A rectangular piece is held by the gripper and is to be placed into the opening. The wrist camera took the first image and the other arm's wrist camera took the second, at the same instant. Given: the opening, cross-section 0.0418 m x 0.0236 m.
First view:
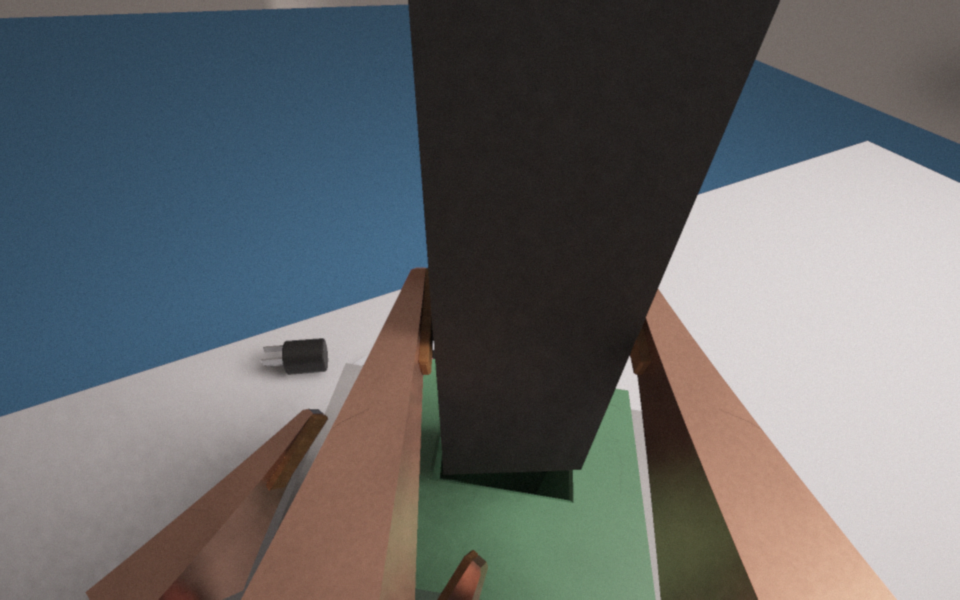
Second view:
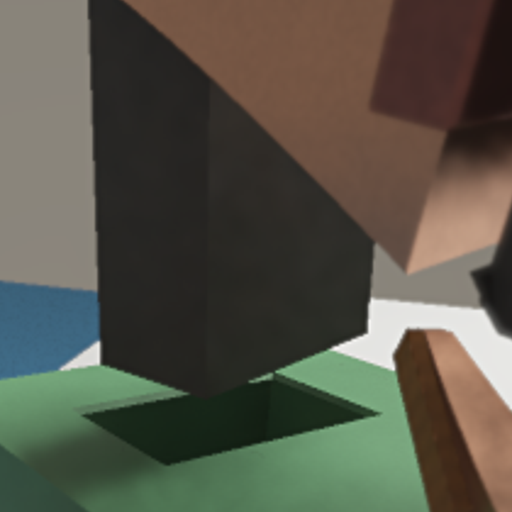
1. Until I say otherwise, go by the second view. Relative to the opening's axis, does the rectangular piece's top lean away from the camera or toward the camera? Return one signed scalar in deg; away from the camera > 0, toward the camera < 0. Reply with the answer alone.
-2.8

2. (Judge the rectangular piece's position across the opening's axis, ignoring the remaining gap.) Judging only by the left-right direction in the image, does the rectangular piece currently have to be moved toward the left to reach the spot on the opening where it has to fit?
Yes

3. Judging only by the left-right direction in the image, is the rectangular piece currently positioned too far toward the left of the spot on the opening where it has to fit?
No

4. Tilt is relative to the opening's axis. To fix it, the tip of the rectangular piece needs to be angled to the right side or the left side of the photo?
It needs to be angled to the left side.

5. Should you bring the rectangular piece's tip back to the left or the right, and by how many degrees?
The left, 3.4°

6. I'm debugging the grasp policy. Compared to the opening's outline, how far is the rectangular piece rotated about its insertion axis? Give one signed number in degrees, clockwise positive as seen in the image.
-9.6°

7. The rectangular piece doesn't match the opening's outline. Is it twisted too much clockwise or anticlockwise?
anticlockwise

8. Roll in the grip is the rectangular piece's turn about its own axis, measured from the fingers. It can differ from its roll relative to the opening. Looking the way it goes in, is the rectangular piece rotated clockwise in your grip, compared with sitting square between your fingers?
No

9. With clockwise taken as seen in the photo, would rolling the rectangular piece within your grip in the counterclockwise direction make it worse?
Yes

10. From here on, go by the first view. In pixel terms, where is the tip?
(509, 437)

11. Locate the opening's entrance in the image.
(504, 450)

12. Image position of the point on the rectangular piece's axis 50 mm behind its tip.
(525, 327)

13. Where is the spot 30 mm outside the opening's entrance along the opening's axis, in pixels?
(519, 400)

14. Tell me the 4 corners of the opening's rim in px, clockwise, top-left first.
(445, 407), (569, 427), (570, 499), (432, 476)

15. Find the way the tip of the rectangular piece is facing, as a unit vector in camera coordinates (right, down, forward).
[-0.03, 0.71, 0.71]

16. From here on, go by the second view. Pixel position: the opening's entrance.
(227, 411)

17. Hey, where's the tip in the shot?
(238, 348)

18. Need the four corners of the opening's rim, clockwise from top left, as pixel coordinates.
(78, 409), (272, 373), (374, 413), (167, 462)

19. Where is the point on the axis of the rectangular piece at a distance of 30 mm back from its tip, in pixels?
(243, 149)

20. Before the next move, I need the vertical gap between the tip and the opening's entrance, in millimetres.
11 mm

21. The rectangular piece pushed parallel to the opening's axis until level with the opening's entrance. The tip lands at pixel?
(232, 413)

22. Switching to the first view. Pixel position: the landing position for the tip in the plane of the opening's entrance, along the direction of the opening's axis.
(504, 454)

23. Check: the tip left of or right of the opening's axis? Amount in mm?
0 mm
